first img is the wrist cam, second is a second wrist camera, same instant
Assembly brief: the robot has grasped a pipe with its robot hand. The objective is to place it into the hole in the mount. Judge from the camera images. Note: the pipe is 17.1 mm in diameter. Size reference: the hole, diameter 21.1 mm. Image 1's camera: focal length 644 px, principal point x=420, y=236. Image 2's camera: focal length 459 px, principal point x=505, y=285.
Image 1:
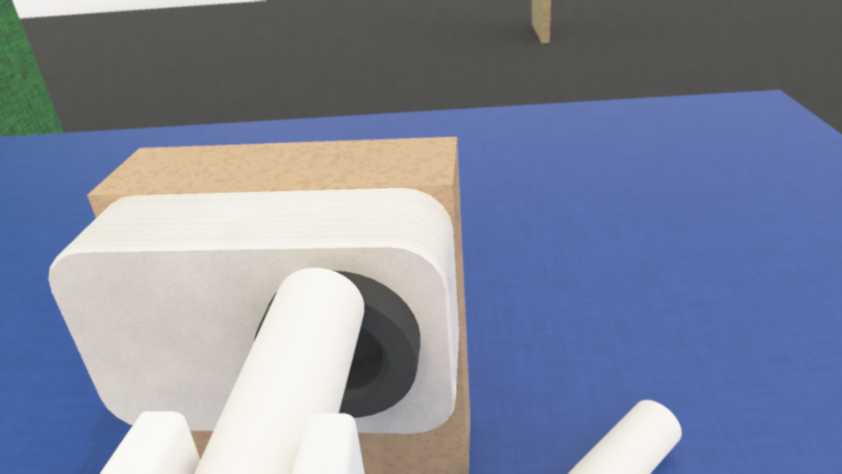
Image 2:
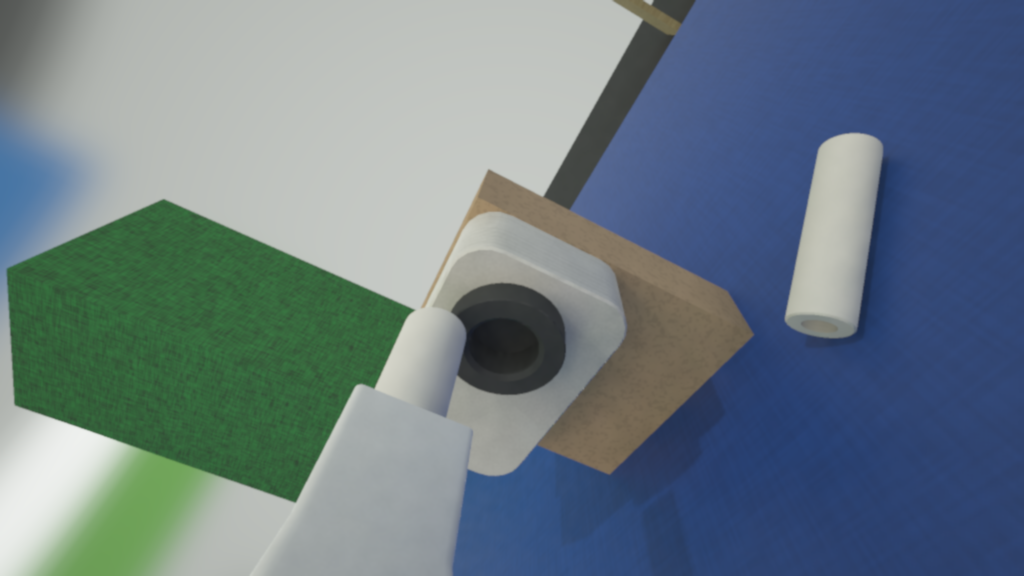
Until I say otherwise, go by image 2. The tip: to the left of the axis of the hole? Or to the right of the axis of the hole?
Left

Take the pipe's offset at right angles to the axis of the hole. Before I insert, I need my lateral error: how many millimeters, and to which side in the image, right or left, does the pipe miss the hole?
20.0 mm, left

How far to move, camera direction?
6.5 mm away from the camera.

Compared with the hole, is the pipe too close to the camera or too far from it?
Too close
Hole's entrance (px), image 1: x=334, y=361
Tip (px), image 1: x=320, y=304
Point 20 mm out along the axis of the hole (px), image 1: x=314, y=431
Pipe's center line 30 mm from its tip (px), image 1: x=279, y=422
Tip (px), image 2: x=435, y=333
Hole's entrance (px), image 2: x=503, y=351
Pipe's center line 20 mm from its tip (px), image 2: x=417, y=384
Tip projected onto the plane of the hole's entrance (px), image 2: x=440, y=318
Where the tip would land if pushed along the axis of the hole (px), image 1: x=327, y=283

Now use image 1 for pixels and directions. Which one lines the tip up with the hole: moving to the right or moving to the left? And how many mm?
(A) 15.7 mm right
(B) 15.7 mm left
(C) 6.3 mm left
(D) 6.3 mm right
D

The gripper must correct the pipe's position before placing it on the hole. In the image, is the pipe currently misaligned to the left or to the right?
To the left
